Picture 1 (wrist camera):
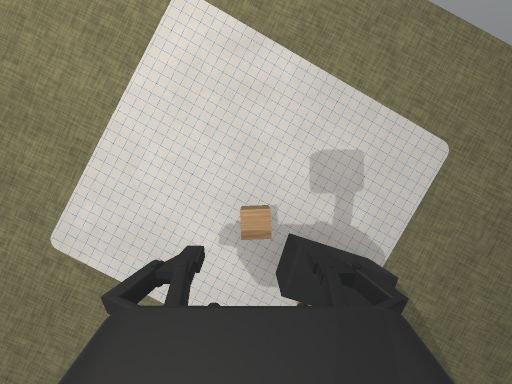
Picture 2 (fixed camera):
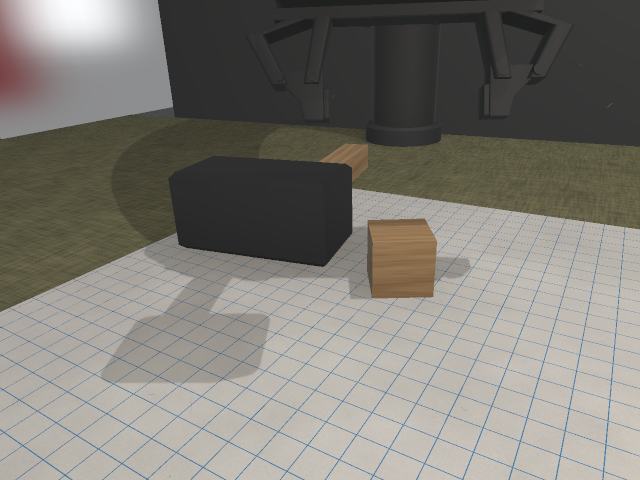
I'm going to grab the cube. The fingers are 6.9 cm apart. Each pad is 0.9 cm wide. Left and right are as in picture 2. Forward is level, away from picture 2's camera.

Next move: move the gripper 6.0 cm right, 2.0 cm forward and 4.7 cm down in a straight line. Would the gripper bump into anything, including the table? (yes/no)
no
